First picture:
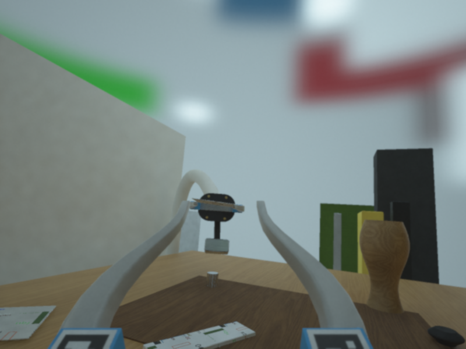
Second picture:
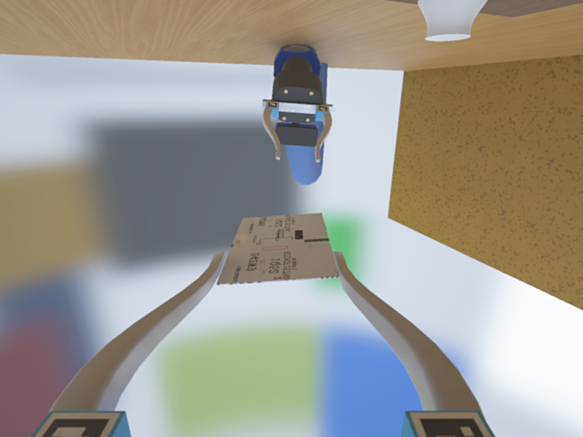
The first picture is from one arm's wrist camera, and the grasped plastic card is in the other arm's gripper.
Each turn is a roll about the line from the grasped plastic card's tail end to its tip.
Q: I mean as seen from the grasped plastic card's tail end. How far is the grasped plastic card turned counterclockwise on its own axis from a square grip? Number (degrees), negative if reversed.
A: 4
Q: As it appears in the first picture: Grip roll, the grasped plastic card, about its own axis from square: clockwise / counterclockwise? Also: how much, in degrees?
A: 4° clockwise
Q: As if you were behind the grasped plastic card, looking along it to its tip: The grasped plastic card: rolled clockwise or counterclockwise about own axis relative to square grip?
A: Counterclockwise
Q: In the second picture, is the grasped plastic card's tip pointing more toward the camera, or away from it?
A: Away
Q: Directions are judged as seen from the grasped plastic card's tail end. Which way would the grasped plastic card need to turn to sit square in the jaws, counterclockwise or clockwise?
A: Clockwise
